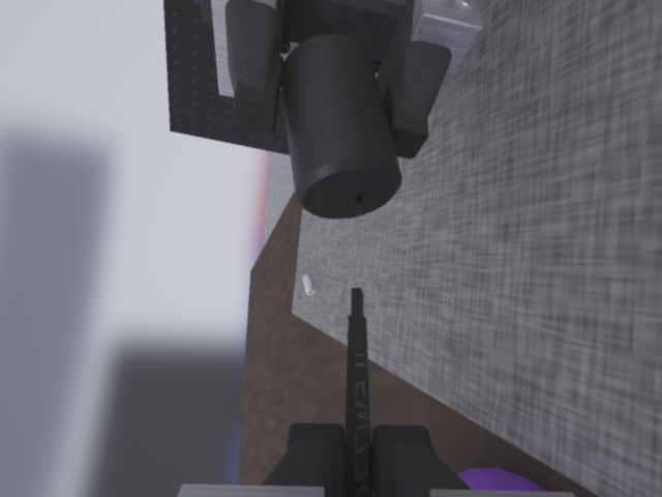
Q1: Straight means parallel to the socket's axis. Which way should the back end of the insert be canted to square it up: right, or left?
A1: It should be canted right.
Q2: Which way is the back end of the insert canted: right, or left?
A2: It's canted left.
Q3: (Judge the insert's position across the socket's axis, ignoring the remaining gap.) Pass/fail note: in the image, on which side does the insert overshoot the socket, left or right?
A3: Left
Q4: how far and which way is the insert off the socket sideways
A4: 5.0 mm left
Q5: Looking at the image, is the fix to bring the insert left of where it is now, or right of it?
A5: The fix is to bring it right.
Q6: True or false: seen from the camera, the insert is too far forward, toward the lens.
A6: True
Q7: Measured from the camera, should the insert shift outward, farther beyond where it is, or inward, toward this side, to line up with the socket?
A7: Outward
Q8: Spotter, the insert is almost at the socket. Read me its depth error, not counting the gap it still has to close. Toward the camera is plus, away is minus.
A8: +2.0 mm
